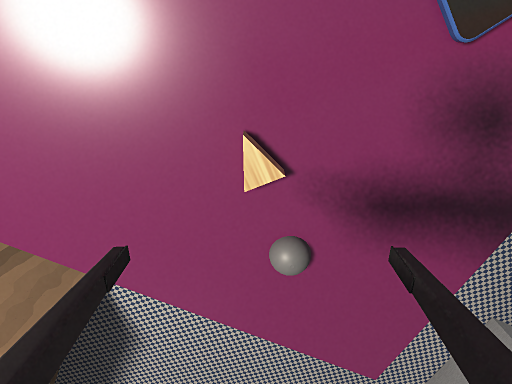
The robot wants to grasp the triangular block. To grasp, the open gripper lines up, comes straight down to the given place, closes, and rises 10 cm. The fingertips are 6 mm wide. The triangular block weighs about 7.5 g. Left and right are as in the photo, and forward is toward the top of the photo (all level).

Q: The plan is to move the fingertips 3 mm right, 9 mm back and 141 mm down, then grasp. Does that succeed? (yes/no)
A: yes
